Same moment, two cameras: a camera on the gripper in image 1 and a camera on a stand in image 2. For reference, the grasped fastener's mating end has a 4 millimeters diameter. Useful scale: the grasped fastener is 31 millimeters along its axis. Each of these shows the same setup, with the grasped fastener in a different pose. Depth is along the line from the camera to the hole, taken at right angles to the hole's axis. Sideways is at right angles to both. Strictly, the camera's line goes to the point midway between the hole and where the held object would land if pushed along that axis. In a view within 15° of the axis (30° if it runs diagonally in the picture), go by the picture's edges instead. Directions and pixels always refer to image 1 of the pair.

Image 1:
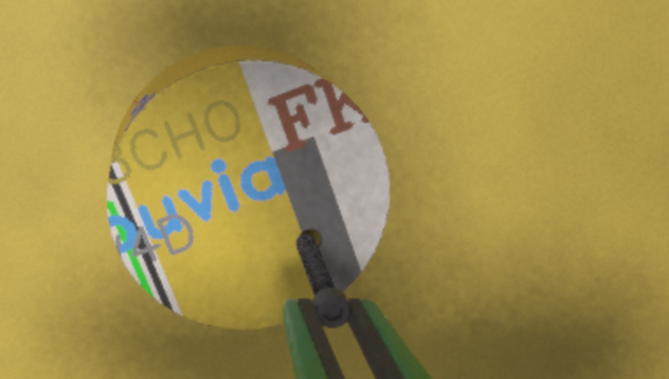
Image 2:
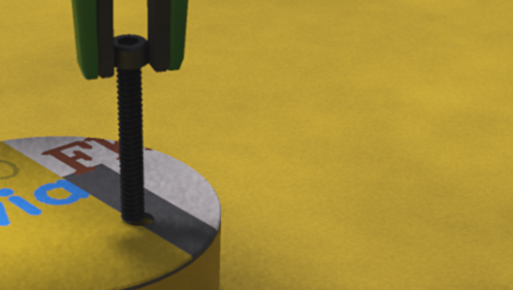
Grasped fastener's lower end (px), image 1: (305, 242)
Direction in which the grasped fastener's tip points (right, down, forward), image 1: [0.02, -0.32, 0.95]

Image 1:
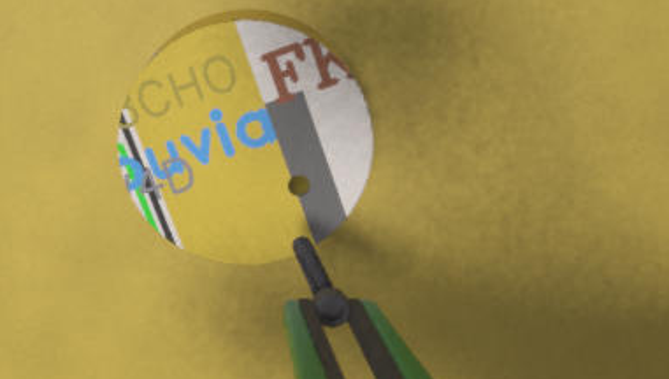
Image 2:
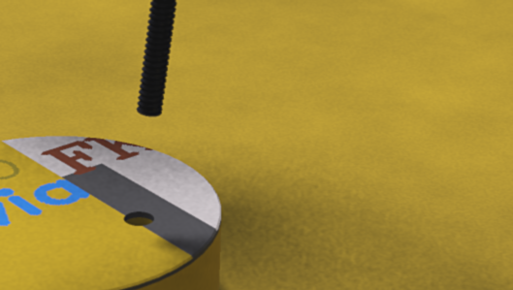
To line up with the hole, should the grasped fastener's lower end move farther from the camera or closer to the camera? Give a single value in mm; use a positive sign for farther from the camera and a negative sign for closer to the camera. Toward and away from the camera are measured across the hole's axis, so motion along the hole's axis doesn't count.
-5.6
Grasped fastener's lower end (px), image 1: (301, 244)
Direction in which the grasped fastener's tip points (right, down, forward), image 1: [0.00, -0.30, 0.96]

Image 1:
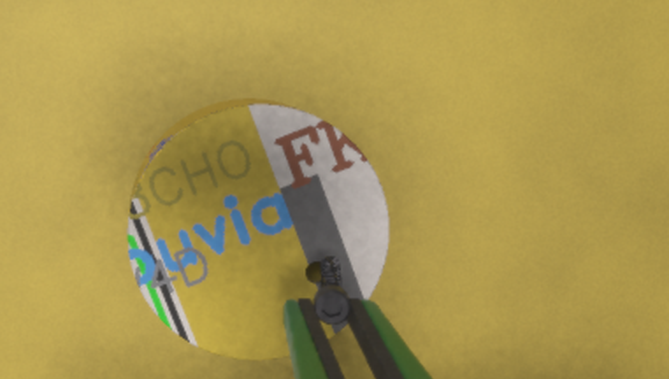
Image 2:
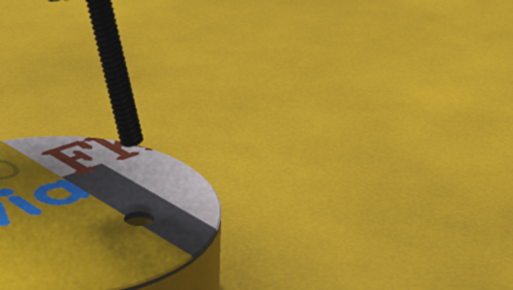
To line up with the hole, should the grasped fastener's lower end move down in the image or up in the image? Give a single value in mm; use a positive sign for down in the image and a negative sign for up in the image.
4.7
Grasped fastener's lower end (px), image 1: (330, 264)
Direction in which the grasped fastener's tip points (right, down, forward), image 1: [0.20, -0.14, 0.97]

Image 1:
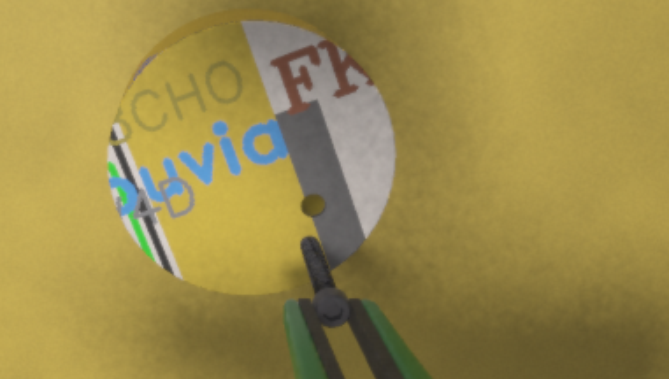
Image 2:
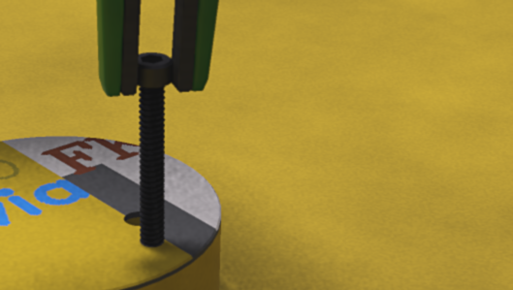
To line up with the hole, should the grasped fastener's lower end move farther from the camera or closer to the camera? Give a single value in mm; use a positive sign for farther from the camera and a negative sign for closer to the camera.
-7.5
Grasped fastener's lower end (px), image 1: (309, 244)
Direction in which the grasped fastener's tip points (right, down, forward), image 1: [0.05, -0.30, 0.95]
